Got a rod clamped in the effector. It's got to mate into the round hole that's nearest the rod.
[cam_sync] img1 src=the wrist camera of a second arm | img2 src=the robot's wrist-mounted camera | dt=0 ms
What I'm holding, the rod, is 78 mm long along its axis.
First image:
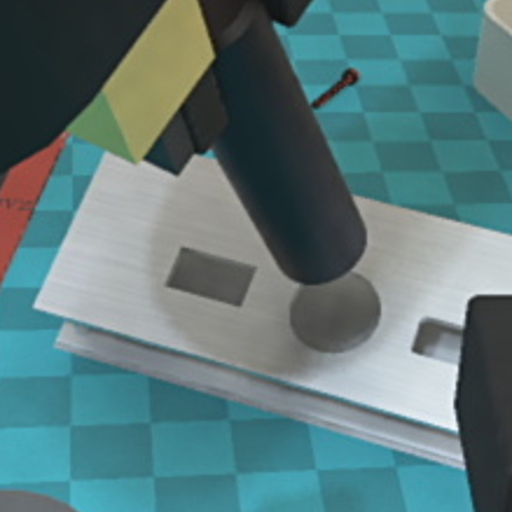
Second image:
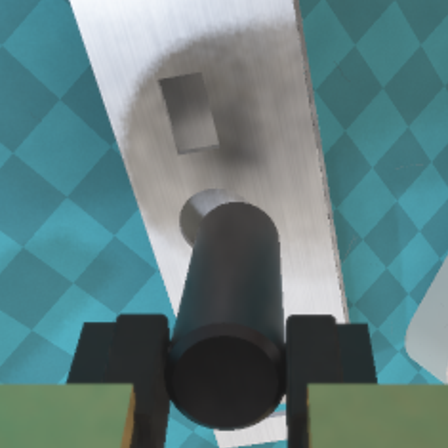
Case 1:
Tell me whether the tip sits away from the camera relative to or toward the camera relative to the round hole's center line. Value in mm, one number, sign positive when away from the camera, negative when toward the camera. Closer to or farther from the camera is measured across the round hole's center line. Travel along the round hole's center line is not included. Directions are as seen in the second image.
-5.1
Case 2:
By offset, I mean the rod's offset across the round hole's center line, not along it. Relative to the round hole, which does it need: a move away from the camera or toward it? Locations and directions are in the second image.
away
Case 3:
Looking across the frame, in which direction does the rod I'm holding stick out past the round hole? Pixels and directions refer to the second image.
To the right.
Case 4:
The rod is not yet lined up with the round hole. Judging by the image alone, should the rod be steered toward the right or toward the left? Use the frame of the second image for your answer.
Toward the left
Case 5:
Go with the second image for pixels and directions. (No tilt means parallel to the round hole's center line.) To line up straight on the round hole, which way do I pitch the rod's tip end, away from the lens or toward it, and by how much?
Toward the lens, 12°
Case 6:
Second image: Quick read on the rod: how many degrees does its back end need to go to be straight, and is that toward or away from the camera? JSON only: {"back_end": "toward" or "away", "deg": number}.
{"back_end": "away", "deg": 12}
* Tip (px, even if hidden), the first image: (322, 248)
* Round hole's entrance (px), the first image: (334, 310)
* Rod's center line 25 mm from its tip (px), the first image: (288, 182)
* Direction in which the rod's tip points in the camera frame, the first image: [0.28, 0.45, 0.85]
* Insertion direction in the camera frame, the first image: [0.11, 0.37, 0.92]
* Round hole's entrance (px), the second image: (218, 224)
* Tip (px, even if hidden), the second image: (238, 240)
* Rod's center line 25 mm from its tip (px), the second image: (235, 275)
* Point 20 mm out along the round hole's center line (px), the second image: (215, 261)
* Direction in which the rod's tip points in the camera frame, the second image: [-0.06, -0.47, 0.88]
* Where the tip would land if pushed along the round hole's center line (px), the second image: (239, 209)
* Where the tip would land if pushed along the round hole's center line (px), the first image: (331, 282)
